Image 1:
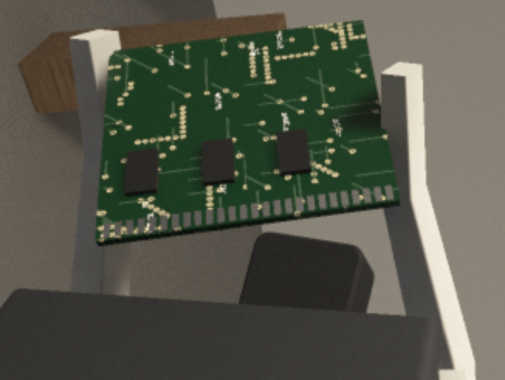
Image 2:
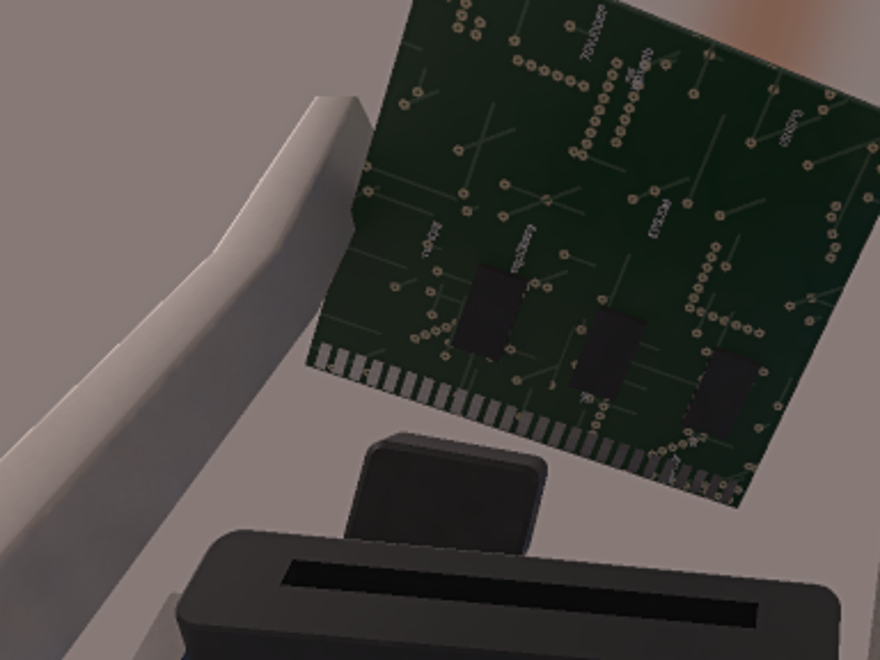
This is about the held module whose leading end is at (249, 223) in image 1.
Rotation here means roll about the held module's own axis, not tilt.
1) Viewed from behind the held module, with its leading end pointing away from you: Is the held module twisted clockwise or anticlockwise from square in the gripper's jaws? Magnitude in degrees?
Anticlockwise, 3.1 degrees

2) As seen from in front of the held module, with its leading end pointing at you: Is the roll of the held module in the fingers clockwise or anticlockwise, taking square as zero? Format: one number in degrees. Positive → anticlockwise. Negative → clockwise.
-3.1
